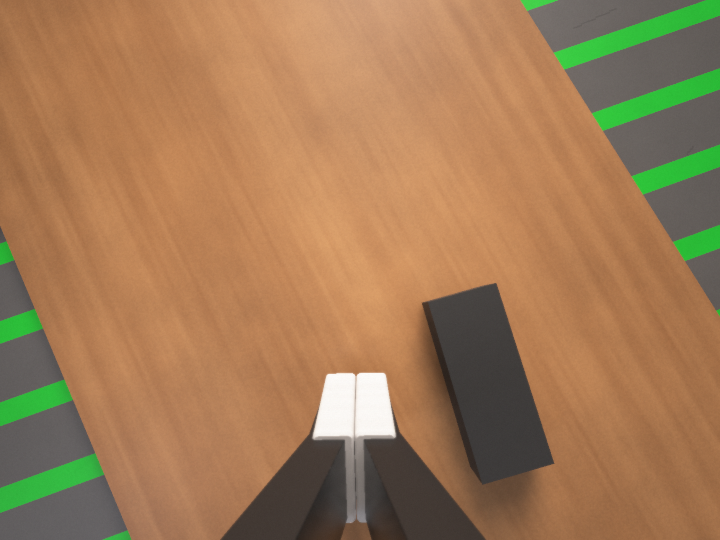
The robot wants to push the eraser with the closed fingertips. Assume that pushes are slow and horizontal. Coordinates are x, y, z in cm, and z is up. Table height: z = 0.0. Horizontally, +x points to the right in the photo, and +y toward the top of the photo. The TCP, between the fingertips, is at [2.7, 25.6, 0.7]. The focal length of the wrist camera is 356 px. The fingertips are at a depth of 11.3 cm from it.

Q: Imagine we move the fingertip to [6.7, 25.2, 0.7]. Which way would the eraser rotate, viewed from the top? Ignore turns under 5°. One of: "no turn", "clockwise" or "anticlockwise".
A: anticlockwise

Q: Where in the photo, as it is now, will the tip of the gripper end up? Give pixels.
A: [482, 419]

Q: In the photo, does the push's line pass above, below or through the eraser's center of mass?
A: Below it

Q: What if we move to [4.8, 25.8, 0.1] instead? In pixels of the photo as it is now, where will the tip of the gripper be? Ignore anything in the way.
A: [419, 398]

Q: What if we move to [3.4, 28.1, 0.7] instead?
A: [376, 328]
